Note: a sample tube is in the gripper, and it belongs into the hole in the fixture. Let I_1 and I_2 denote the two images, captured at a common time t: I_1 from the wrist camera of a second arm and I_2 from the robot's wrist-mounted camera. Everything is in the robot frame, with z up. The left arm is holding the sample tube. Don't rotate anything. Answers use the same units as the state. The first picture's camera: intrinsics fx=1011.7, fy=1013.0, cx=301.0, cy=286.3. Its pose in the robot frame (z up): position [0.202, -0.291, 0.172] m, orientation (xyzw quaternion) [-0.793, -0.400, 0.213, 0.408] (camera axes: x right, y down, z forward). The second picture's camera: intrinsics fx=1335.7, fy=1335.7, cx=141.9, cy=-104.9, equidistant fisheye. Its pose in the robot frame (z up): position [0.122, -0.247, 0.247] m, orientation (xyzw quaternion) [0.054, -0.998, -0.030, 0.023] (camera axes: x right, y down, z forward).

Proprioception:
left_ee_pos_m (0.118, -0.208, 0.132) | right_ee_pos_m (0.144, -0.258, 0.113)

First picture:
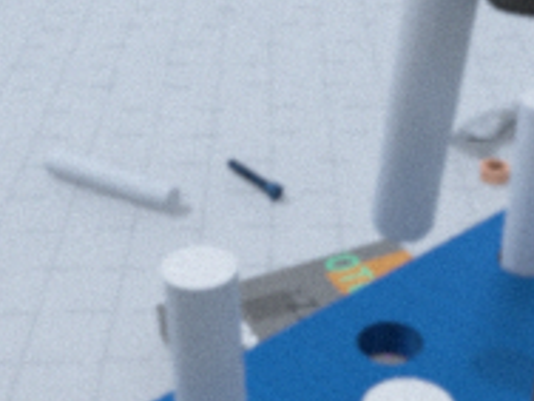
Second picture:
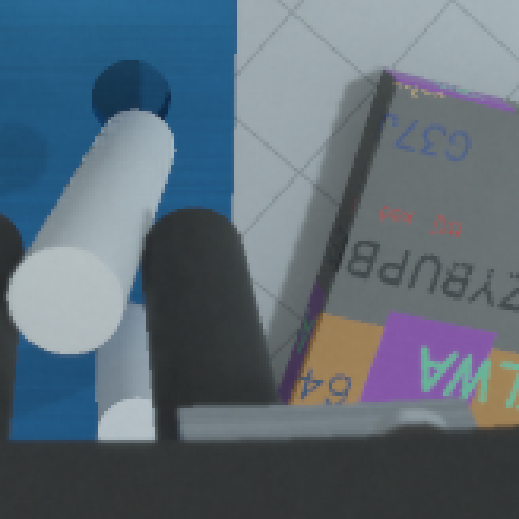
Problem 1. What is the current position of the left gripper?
(0.118, -0.208, 0.132)
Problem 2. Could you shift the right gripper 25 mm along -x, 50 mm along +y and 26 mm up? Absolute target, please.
(0.119, -0.208, 0.139)
